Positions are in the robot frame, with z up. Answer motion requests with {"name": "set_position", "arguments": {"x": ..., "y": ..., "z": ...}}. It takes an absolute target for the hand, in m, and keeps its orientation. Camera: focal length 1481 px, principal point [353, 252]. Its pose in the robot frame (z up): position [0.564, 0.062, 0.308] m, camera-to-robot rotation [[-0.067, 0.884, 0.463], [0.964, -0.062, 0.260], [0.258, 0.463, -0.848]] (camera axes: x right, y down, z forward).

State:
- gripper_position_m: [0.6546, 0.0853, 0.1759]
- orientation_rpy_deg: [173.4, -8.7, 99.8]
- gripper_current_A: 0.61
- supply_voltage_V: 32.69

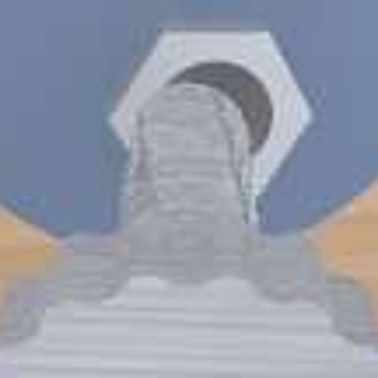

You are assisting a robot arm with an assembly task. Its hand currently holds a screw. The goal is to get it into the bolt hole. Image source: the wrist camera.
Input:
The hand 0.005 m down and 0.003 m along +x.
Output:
{"name": "set_position", "arguments": {"x": 0.6576, "y": 0.0853, "z": 0.1709}}
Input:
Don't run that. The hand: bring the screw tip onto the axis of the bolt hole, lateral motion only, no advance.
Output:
{"name": "set_position", "arguments": {"x": 0.6536, "y": 0.0901, "z": 0.1759}}
